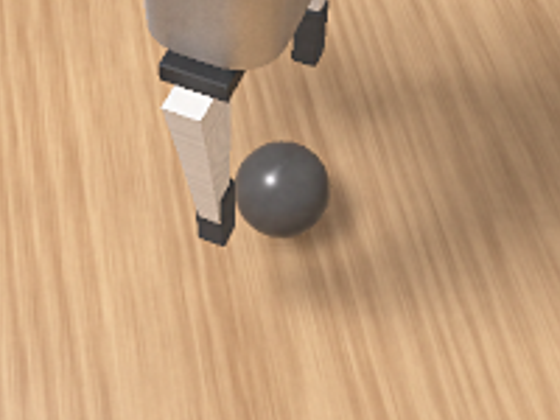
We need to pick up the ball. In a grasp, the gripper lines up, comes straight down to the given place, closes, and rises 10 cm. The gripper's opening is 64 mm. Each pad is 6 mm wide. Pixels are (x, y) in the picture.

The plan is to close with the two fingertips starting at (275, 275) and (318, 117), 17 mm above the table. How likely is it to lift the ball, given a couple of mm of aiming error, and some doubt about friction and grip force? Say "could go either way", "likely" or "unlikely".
likely
